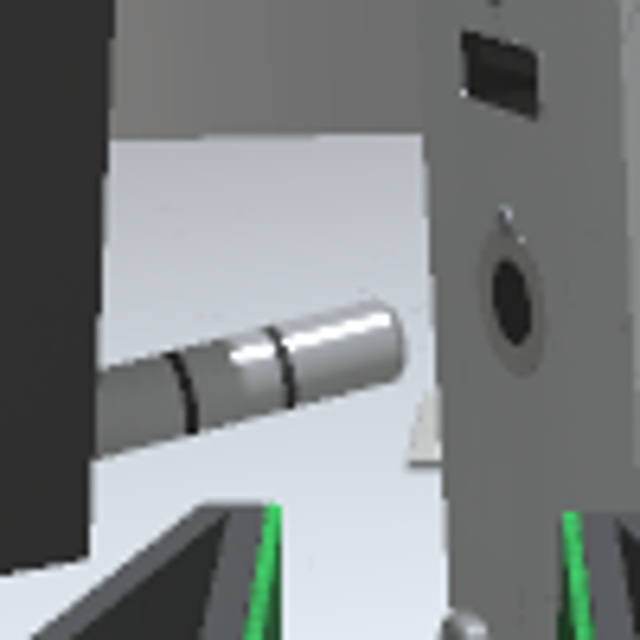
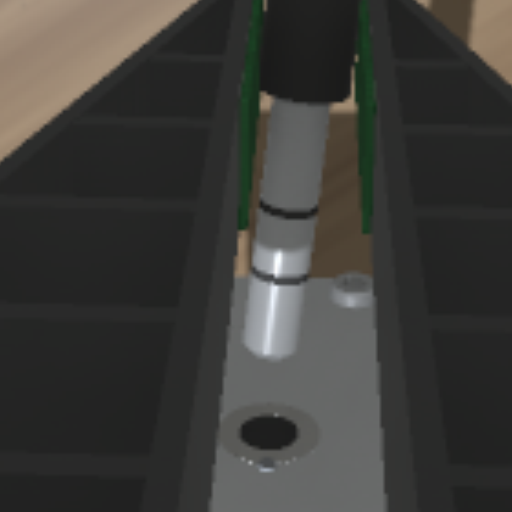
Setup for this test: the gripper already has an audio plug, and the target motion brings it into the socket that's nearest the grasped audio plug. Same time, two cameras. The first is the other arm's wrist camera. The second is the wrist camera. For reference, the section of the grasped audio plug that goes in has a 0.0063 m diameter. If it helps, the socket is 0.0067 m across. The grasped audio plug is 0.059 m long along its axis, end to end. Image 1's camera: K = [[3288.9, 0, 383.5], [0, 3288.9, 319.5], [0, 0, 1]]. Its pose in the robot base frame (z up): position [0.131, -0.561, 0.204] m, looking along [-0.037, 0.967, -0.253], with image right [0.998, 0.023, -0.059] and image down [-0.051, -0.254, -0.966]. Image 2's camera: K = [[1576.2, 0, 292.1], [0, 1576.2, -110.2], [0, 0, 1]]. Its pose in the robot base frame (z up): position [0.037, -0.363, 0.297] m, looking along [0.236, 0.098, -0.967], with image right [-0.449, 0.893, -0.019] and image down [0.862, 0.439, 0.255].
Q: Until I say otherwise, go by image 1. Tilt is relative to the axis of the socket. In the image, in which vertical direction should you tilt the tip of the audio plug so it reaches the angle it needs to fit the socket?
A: Down

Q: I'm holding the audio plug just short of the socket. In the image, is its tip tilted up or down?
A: Up

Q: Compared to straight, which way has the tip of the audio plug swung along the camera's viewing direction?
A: Toward the camera

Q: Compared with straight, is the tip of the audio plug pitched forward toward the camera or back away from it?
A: The tip is pitched forward toward the camera.

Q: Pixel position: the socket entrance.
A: (511, 301)

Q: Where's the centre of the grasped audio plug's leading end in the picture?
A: (397, 336)

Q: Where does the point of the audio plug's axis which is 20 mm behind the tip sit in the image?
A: (139, 403)

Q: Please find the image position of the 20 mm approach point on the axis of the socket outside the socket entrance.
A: (265, 344)

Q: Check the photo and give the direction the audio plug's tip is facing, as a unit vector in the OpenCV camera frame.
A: [0.93, -0.24, 0.26]

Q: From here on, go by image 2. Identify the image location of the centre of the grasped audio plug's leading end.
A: (270, 350)

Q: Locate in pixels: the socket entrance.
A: (268, 432)

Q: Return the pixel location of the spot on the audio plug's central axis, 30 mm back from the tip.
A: (302, 89)

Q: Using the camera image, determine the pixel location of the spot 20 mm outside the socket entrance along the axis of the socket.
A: (271, 270)

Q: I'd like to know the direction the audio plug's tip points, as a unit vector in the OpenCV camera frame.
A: [-0.12, 0.98, 0.15]

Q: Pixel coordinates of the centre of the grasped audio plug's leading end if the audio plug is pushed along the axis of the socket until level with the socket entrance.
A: (269, 426)

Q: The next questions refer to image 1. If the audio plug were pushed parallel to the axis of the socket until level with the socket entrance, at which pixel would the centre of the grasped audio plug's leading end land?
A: (512, 316)
